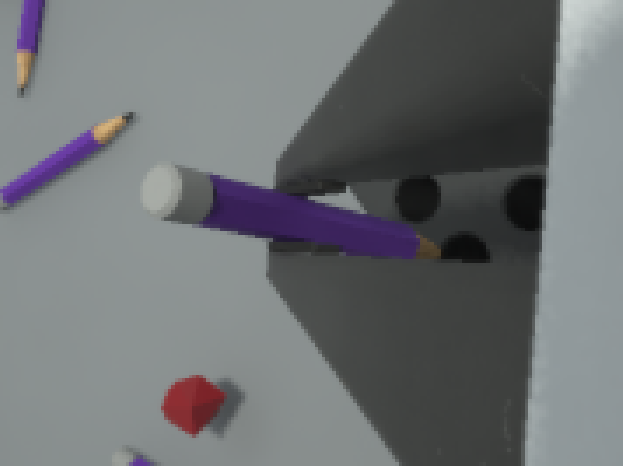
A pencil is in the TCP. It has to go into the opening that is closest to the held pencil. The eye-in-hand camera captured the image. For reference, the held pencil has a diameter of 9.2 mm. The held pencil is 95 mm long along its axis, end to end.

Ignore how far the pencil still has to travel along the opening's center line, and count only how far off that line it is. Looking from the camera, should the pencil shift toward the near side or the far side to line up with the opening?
Near side

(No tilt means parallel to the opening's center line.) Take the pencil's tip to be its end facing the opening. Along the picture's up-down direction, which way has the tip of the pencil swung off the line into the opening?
Downward
